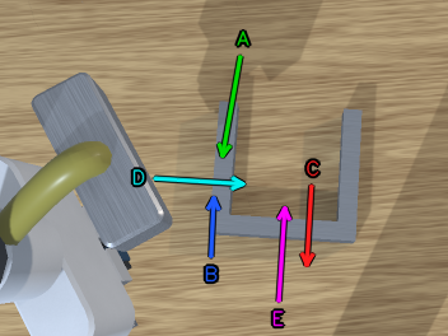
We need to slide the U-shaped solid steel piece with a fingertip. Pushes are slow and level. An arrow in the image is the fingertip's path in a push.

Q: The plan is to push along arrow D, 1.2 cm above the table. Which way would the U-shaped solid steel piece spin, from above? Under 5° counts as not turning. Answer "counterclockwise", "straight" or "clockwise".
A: straight
